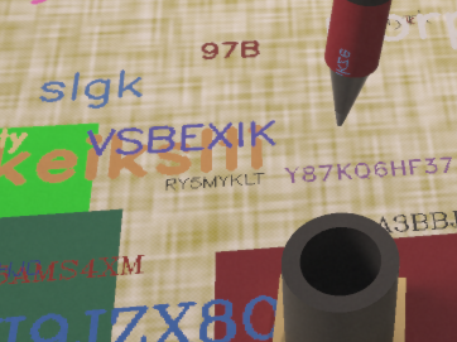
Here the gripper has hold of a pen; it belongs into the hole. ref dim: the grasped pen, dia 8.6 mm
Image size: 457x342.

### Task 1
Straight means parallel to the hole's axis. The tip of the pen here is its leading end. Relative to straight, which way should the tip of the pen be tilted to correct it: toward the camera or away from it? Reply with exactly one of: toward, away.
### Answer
away

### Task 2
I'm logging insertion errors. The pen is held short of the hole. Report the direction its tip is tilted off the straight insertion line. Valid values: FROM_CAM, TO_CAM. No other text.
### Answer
TO_CAM

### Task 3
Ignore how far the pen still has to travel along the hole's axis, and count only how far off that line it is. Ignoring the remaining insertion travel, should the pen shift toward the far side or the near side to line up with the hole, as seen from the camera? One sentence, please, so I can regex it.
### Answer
It should shift toward the far side.

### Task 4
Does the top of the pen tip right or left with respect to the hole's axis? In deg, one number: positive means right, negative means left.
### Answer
7

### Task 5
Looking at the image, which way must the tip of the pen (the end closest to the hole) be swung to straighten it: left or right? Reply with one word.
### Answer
right
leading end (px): (339, 124)
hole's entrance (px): (340, 260)
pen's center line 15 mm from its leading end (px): (351, 58)
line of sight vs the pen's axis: 45 degrees
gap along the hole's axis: 40 mm
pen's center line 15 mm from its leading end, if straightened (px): (340, 61)
